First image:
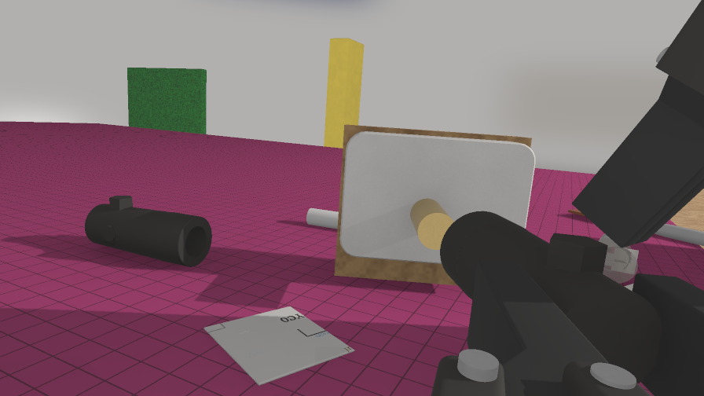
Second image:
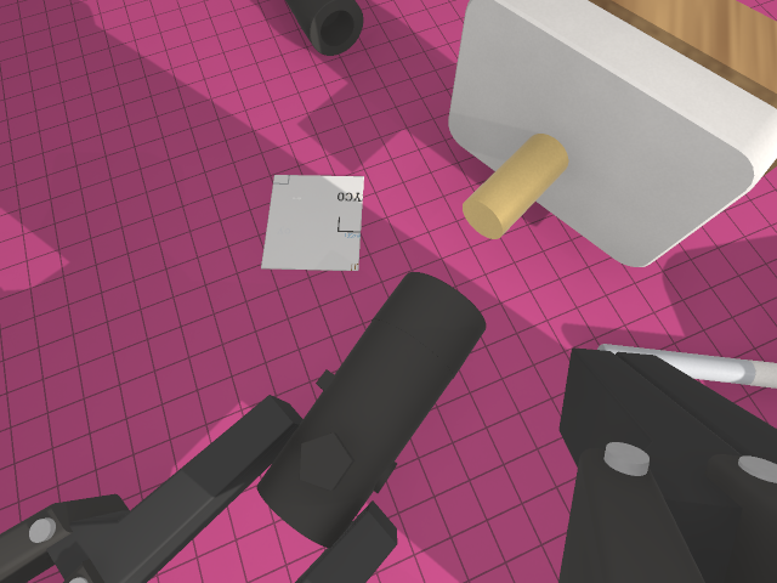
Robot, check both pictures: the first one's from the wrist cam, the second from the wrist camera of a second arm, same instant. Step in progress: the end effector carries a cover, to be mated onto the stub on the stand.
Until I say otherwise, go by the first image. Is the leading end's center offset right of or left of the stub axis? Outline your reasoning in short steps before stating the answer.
Leading end at (478, 249), stub at (437, 231)
Gap along the axis ≈ 28.9 mm
Pushed straight on, it lands at (461, 229)
Its miss has a component of 24.1 px right
Scale that way ≈ 2.46 px/mm
Offset = 24.1 / 2.46 = 9.8 mm
So: Right
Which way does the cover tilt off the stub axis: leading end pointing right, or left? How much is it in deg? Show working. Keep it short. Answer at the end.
Leading end at (478, 249)
50 mm back along its center line: (559, 310)
If it were straight, that would be at (529, 310)
The difference has a component of 31.4 px right
At about 4.32 px/mm, that's 31.4 / 4.32 = 7.3 mm
Its tail end leans asin(7.3 / 50) = 8° that way, so its leading end points left
So: Left, 8°
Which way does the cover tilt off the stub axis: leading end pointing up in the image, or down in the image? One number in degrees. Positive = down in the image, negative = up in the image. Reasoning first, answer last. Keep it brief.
Leading end at (478, 249)
50 mm back along its center line: (559, 310)
If it were straight, that would be at (529, 310)
The difference has a component of 0.9 px down in the image
At about 3.99 px/mm, that's 0.9 / 3.99 = 0.2 mm
Its tail end leans asin(0.2 / 50) = 0° that way
So: 0
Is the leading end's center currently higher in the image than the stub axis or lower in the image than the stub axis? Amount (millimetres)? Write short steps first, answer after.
Leading end at (478, 249), stub at (437, 231)
Gap along the axis ≈ 28.9 mm
Pushed straight on, it lands at (461, 229)
Its miss has a component of 2.5 px up in the image
Scale that way ≈ 2.37 px/mm
Offset = 2.5 / 2.37 = 1.1 mm
So: Higher, 1.1 mm
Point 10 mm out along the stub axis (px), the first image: (440, 237)
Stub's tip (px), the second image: (482, 219)
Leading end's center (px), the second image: (444, 302)
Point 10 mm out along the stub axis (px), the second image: (461, 240)
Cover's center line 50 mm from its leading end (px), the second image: (337, 454)
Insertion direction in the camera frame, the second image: [0.69, -0.68, 0.24]
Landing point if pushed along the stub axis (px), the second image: (508, 236)
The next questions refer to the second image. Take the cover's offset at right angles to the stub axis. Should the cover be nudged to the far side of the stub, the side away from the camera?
Yes
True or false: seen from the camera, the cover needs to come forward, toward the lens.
False
